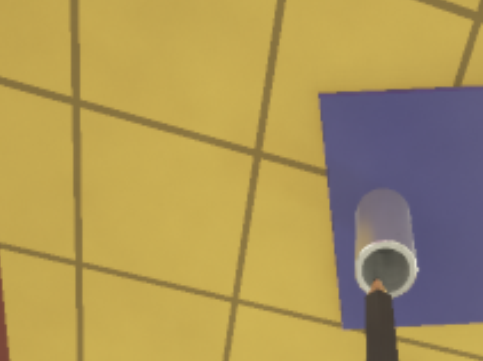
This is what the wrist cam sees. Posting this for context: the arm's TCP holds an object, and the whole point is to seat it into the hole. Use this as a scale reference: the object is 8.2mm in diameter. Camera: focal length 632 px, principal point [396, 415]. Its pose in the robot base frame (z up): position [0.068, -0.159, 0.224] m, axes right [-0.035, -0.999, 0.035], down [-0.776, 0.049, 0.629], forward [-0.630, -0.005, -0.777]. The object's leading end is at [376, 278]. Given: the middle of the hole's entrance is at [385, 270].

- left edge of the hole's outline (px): [361, 271]
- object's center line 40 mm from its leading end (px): [381, 347]
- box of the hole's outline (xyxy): [361, 248, 410, 292]
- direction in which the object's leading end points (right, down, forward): [-0.05, -0.58, 0.81]
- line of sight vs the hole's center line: 26°
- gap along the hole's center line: 12.0 mm
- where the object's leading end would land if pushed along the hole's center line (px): [376, 260]
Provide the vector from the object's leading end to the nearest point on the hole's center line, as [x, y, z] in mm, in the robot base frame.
[-3.7, -2.7, 0.0]
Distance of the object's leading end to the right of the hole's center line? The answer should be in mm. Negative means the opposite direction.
-2.8
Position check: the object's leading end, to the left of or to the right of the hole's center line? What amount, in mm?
left, 2.8 mm
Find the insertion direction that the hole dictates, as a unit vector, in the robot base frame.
[0.00, 0.00, -1.00]
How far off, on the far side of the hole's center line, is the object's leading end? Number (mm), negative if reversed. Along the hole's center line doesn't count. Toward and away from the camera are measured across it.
-3.7
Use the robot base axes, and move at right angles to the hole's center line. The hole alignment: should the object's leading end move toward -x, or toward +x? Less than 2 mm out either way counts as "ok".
-x
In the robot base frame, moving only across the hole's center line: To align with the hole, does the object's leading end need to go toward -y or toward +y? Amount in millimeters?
-y, 2.7 mm
